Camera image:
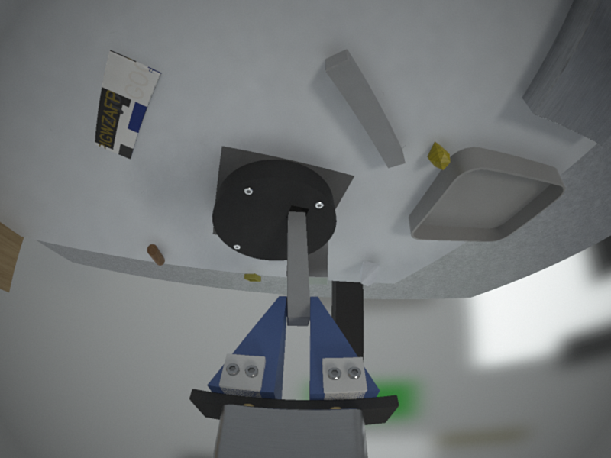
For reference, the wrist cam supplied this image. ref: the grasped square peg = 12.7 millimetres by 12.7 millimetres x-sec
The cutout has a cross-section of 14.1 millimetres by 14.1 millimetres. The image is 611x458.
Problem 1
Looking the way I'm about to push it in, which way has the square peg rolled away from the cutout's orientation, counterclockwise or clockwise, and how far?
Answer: Counterclockwise, 12°.
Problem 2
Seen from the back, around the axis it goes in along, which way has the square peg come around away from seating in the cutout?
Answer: Counterclockwise
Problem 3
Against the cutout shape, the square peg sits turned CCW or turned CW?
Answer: CCW
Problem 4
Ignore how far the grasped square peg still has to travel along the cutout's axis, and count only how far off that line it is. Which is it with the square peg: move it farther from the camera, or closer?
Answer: Move it closer to the camera, 4.0 mm.
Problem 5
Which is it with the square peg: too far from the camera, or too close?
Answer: Too far from the camera, 4.0 mm.
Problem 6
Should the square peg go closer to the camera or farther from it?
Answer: Closer
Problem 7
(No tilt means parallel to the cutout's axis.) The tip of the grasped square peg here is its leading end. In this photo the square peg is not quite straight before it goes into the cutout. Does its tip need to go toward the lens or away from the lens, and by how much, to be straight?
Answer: Toward the lens, 4°
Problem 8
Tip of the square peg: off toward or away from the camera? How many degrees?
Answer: Away, 4°
